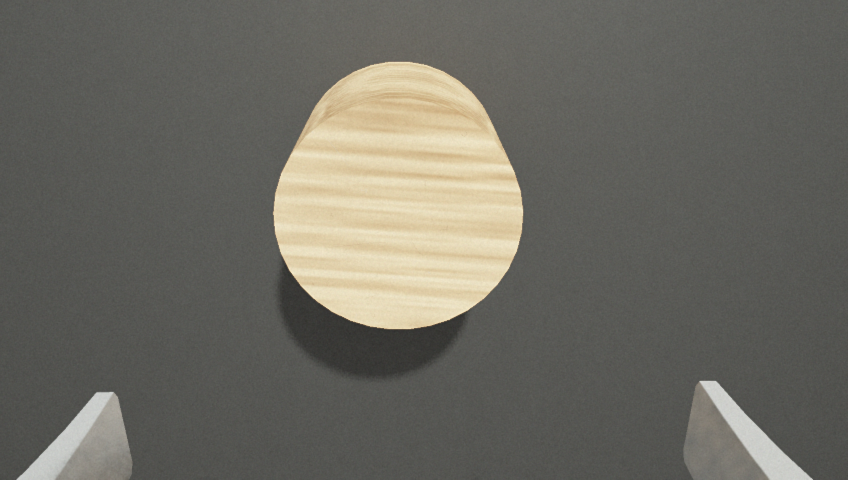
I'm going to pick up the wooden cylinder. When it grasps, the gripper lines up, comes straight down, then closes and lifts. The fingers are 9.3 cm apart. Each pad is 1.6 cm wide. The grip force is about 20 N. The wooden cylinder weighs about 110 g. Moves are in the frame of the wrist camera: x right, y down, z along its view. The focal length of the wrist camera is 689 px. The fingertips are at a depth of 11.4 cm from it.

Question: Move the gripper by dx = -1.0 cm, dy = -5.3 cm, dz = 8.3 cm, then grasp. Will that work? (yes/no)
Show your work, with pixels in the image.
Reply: Open fingertips: (216, 163) and (543, 159)
Their height above the table: 3.4 cm
Way in: clear.
The fingers overlap it by 1.9 cm from their tips.
Width at the pads: 6.5 cm
Once gripped, the pads press on it head-on.
Weight: about 110 g
Center of mass: (399, 188), 1.1 cm horizontally from the middle of where it's gripped
The pads can hold that.
Answer: yes
